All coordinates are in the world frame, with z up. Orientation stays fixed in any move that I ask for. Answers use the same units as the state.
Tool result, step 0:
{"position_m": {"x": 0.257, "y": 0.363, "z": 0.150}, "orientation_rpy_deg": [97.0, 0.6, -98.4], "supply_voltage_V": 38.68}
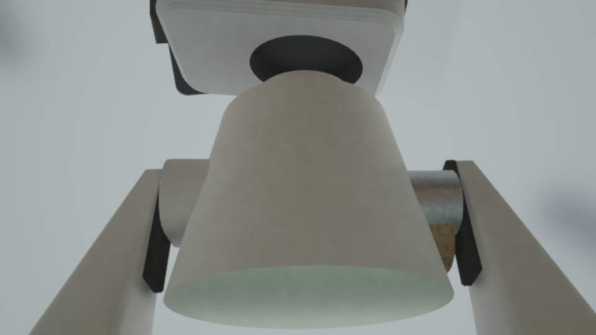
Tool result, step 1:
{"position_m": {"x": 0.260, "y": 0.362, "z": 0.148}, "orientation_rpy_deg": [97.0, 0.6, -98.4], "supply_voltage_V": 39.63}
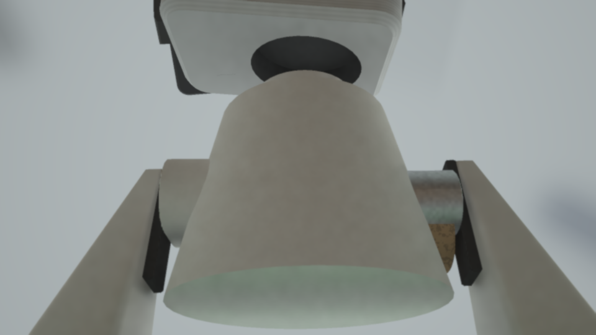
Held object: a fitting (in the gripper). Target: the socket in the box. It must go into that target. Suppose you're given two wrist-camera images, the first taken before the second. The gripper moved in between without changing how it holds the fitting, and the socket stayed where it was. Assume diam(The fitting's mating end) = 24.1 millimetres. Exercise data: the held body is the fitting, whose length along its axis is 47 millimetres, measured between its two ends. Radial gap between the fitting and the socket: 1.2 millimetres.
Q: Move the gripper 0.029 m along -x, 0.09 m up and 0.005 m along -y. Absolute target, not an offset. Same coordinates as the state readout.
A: {"x": 0.231, "y": 0.357, "z": 0.238}

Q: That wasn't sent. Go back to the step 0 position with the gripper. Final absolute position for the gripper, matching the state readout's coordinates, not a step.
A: {"x": 0.257, "y": 0.363, "z": 0.150}
